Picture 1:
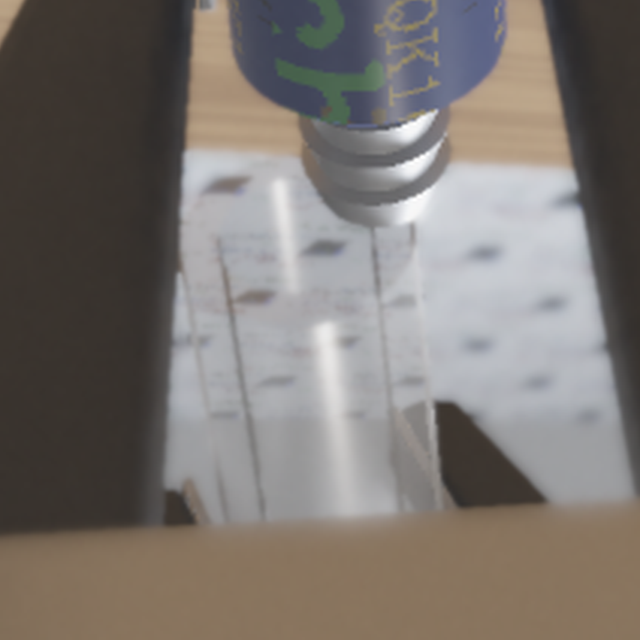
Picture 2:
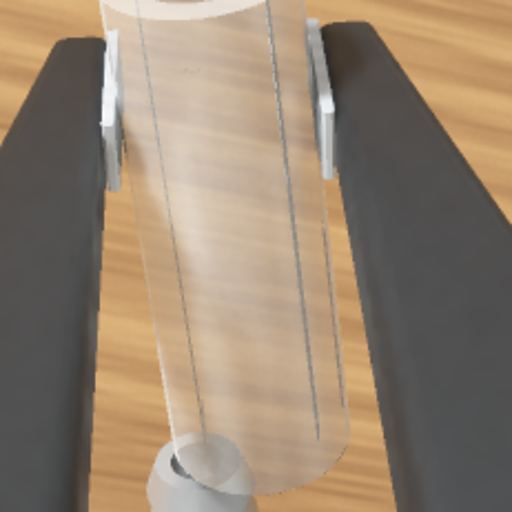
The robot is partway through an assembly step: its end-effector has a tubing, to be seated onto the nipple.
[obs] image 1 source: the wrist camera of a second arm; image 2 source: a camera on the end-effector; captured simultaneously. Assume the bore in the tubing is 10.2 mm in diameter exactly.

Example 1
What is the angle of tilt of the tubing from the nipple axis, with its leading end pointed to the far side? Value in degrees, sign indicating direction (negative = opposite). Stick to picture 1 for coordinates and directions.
-1

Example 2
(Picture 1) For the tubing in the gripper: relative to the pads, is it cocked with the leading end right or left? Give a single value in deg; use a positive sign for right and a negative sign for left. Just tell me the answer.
-4

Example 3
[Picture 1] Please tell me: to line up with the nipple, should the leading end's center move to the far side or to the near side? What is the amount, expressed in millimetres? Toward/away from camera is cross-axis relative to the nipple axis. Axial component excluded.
far side, 2 mm

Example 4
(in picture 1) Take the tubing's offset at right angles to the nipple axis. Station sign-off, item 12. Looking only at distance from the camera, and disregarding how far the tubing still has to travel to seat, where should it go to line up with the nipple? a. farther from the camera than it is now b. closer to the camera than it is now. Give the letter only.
a

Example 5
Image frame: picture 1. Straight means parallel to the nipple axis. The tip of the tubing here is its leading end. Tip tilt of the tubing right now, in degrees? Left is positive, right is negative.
+2°

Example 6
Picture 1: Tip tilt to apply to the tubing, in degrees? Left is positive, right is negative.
-2°
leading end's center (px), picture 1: (295, 234)
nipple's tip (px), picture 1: (378, 185)
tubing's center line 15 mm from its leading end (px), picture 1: (317, 394)
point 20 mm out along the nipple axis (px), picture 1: (391, 401)
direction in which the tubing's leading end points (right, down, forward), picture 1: [-0.08, -0.84, -0.54]
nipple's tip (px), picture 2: (198, 460)
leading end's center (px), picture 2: (261, 436)
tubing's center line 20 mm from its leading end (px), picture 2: (235, 246)
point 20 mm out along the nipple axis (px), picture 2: (176, 272)
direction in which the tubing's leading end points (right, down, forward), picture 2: [0.13, 0.89, 0.45]
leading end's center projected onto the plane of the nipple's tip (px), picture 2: (263, 454)
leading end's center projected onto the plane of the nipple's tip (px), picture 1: (293, 211)
